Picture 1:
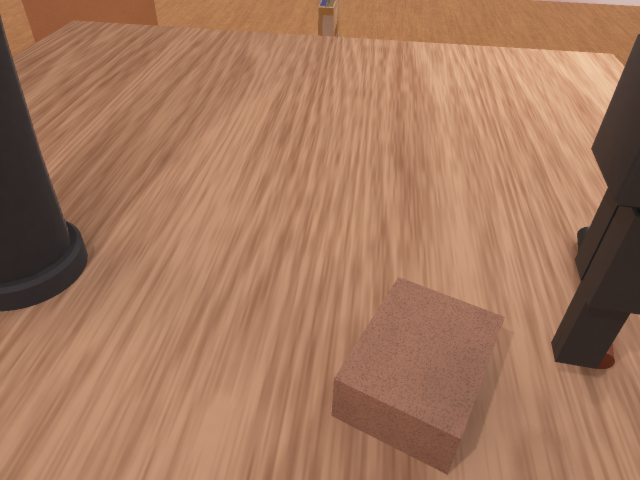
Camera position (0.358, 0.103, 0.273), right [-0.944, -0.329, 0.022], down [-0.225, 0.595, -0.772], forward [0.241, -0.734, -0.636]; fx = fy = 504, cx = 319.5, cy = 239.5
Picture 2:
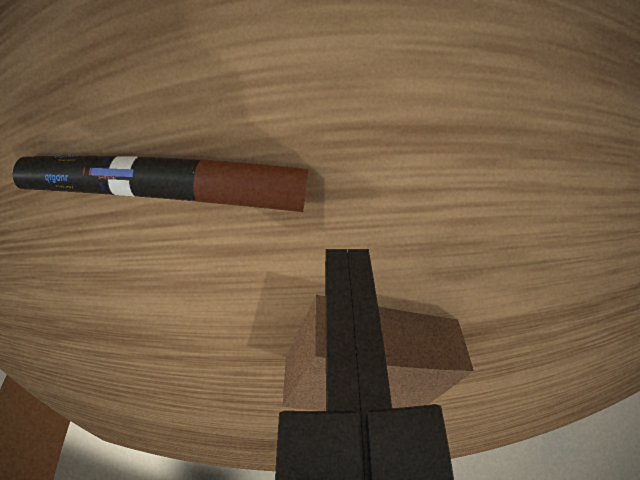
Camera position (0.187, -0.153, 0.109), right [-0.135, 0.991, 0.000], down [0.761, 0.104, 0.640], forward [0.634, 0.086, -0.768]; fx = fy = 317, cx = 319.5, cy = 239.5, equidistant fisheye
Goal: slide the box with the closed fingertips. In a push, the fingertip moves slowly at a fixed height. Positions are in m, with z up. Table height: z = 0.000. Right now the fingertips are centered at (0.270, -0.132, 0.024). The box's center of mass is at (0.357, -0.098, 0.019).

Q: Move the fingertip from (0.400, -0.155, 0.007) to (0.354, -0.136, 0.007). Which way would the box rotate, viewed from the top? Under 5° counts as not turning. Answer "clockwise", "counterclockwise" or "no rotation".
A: clockwise
